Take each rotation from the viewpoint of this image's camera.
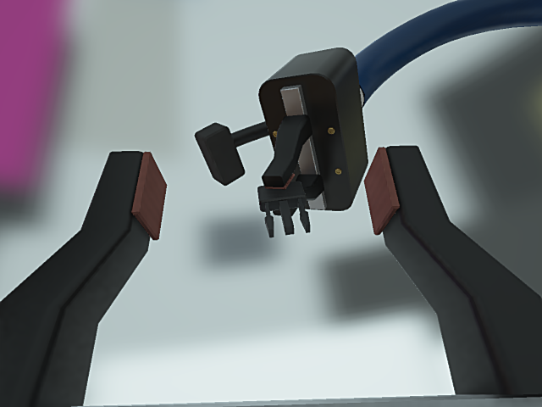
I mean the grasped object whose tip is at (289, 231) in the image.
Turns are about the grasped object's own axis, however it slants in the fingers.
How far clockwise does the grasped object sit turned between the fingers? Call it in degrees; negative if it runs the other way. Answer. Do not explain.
10
